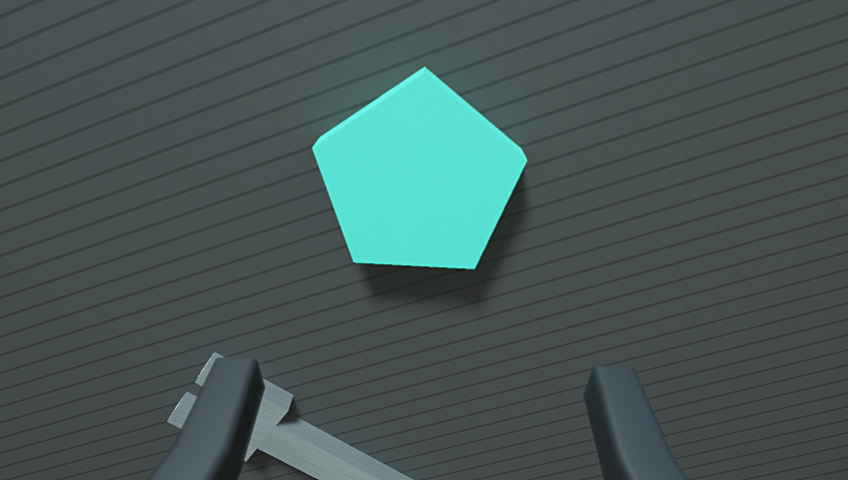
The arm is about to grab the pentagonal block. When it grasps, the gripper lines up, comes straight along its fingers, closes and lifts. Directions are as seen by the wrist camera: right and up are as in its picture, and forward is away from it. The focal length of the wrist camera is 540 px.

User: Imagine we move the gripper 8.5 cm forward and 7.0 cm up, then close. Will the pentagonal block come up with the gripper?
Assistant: No.

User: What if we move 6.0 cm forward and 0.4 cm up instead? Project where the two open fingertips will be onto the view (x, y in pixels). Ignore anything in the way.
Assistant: [315, 318] and [533, 324]

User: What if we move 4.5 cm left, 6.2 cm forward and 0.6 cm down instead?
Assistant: [183, 347] and [398, 352]

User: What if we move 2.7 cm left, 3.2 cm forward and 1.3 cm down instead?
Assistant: [201, 392] and [459, 398]
